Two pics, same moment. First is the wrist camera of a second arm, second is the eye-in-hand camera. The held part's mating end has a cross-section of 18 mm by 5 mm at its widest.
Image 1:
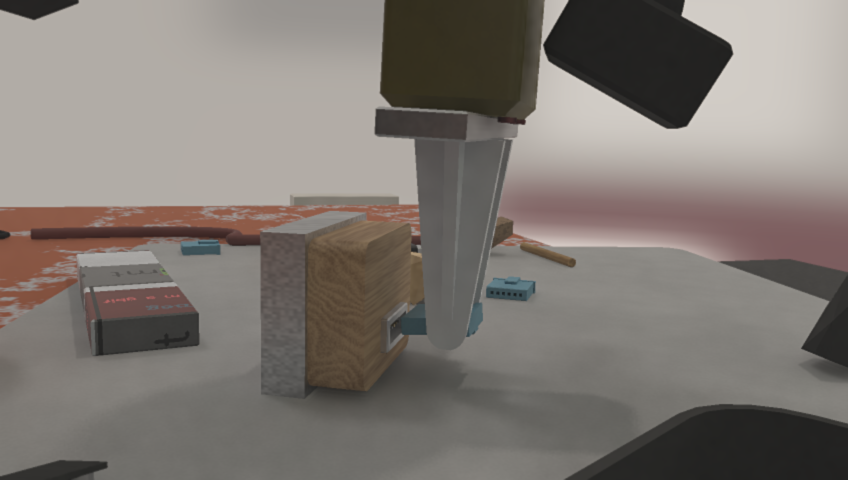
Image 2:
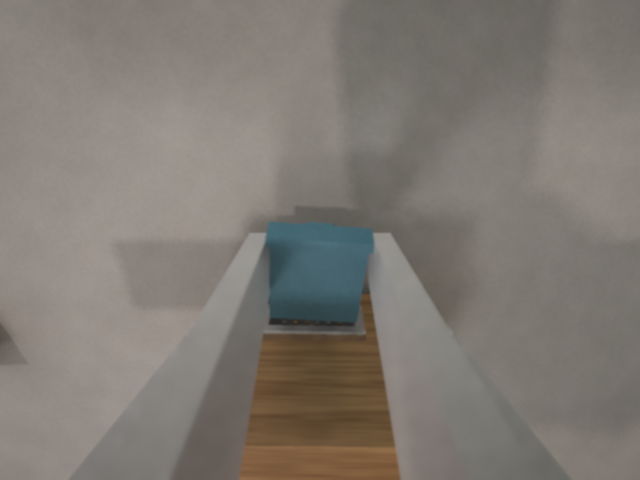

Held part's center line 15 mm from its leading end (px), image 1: [458, 319]
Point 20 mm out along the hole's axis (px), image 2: [313, 237]
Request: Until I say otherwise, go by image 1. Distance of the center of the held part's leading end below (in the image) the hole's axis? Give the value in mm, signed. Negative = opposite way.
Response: -2.7
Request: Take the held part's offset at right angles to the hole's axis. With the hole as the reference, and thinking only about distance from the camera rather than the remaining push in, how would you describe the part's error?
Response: Closer to the camera than the target
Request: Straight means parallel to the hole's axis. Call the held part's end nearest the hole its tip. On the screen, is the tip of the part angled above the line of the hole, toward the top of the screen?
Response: No
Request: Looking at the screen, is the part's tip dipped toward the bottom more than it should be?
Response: Yes
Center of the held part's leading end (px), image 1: [409, 318]
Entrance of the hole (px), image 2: [312, 316]
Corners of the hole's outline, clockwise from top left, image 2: [271, 308], [353, 309], [355, 326], [268, 324]
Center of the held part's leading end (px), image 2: [313, 312]
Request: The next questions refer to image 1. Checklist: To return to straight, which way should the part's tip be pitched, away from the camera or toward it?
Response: The tip should be pitched 4° toward the camera.
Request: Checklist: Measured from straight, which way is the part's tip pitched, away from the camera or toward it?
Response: The tip is pitched 4° away from the camera.
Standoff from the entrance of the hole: 3.5 mm
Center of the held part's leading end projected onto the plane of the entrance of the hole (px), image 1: [398, 317]
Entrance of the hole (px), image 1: [398, 326]
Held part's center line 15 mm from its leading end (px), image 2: [318, 255]
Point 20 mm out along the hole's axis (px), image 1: [464, 332]
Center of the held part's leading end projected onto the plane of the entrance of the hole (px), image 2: [313, 325]
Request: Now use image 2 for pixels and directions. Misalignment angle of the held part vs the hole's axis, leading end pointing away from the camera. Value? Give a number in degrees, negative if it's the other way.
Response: 5
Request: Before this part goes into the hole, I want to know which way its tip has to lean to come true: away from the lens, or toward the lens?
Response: Toward the lens
